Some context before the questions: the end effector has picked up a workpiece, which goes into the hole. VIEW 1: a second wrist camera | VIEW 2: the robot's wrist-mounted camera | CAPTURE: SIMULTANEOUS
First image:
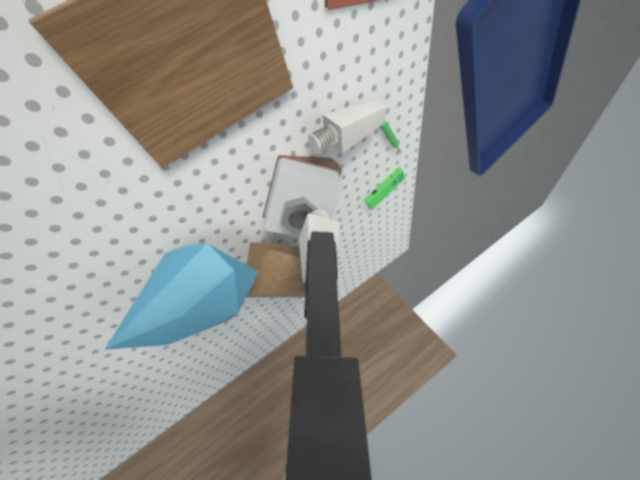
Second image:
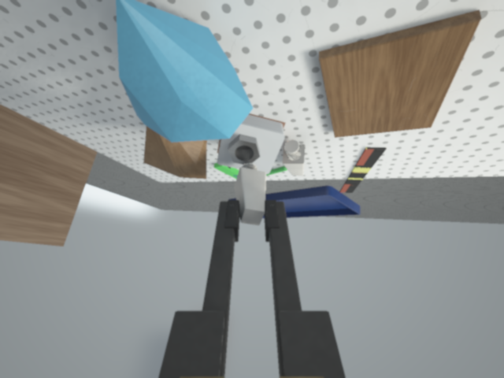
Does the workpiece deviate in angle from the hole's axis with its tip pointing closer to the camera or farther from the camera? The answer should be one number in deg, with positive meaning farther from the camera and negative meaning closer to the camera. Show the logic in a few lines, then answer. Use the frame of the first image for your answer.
If it were straight, the workpiece would be seen about 35° from end-on
It's seen about 31° from end-on
Its rear end leans 35 - 31 = 4° closer to the camera, so its tip points farther from the camera
Answer: +4
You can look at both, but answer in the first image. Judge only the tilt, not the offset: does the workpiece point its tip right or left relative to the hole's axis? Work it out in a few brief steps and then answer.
Tip at (319, 218)
10 mm back along its center line: (319, 226)
If it were straight, that would be at (321, 226)
The difference has a component of 1.9 px left
At about 1.42 px/mm, that's 1.9 / 1.42 = 1.3 mm
Its rear end leans asin(1.3 / 10) = 7° that way, so its tip points right
Answer: right
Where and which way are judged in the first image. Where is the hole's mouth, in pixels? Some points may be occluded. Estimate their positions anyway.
(299, 219)
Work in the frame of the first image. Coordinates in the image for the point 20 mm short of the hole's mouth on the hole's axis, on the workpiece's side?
(301, 235)
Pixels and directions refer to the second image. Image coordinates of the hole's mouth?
(244, 153)
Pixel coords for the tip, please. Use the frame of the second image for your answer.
(249, 169)
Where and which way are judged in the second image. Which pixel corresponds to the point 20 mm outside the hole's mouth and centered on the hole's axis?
(243, 167)
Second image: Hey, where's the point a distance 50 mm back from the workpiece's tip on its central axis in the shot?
(251, 205)
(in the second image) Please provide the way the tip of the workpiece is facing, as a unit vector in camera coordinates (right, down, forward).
[-0.05, -0.60, 0.80]
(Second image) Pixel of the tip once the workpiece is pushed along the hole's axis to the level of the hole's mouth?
(249, 165)
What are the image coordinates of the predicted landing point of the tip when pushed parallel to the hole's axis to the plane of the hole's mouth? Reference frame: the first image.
(318, 214)
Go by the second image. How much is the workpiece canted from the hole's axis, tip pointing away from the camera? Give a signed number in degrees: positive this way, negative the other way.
+9
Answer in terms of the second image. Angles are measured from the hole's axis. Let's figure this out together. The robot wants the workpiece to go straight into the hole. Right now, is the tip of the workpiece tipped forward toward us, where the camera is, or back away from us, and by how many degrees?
Back away from us, 9 degrees.
